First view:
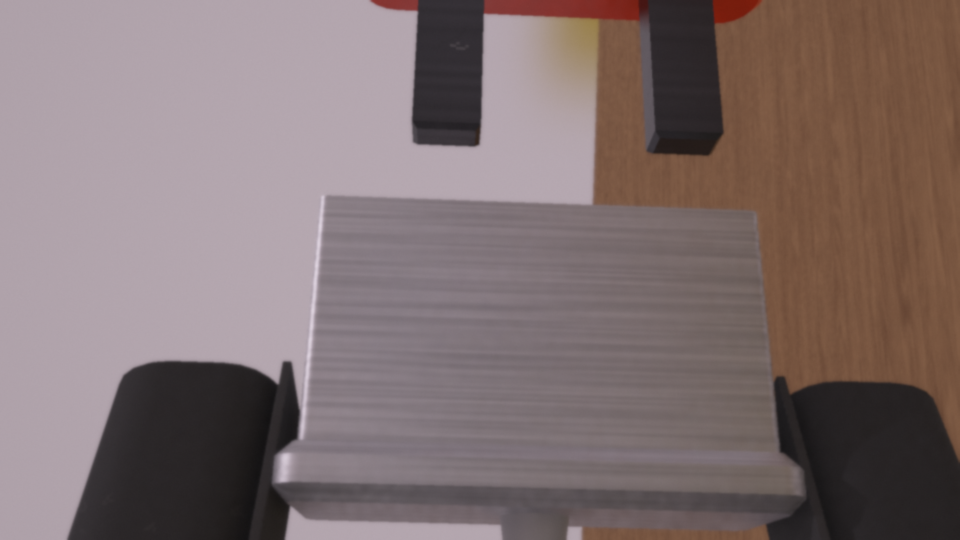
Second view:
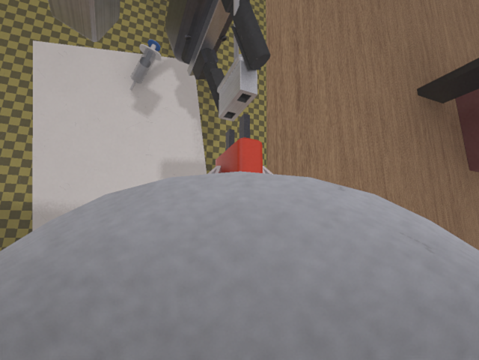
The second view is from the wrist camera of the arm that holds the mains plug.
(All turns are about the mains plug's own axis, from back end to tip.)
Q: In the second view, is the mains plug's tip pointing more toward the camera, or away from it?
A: away

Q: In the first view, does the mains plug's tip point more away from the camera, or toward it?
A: toward

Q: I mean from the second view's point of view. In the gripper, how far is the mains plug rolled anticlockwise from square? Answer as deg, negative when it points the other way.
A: -25.4
